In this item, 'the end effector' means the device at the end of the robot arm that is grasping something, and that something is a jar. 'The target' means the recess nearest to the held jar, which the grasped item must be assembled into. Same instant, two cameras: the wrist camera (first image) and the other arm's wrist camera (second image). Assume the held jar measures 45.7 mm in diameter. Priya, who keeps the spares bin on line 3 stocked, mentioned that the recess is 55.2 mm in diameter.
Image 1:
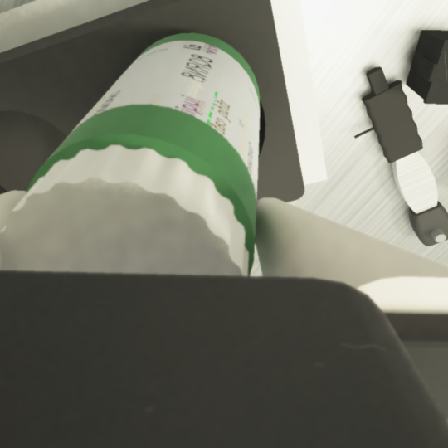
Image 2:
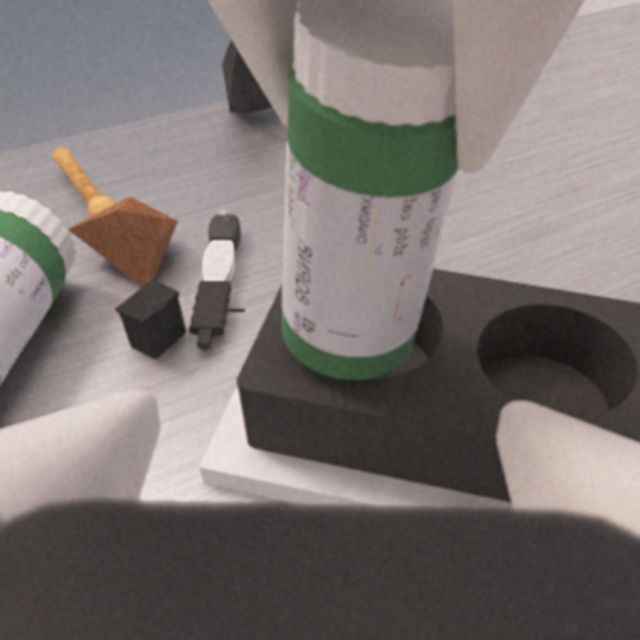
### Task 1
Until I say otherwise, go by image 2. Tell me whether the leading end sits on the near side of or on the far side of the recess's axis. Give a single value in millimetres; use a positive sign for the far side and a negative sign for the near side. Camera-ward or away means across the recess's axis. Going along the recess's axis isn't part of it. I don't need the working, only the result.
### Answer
-10
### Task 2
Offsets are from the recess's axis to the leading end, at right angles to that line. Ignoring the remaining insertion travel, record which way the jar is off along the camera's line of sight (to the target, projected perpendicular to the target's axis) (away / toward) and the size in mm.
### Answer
Toward, 10 mm
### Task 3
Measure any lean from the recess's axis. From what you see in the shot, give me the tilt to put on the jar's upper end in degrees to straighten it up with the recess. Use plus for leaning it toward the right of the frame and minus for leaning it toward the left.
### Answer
-5.1°
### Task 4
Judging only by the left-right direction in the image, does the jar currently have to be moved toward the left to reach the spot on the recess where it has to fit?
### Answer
No
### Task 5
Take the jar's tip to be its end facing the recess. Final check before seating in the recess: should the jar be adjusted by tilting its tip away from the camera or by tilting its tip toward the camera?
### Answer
It should be adjusted by tilting its tip 2.5° toward the camera.
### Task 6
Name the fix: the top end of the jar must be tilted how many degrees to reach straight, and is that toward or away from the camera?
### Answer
2.5 degrees away from the camera
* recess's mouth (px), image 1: (187, 133)
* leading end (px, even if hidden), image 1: (190, 104)
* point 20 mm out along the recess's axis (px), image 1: (184, 156)
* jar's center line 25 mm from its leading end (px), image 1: (179, 131)
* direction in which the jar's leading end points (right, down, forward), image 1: [0.18, -0.55, 0.81]
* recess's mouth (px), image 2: (367, 322)
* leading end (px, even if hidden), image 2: (347, 333)
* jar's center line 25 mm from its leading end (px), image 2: (355, 276)
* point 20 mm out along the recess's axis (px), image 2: (369, 277)
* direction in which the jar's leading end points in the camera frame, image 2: [-0.11, 0.55, 0.83]
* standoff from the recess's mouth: 4 mm
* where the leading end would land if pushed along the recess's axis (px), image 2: (347, 341)
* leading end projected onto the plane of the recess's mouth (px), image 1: (191, 100)
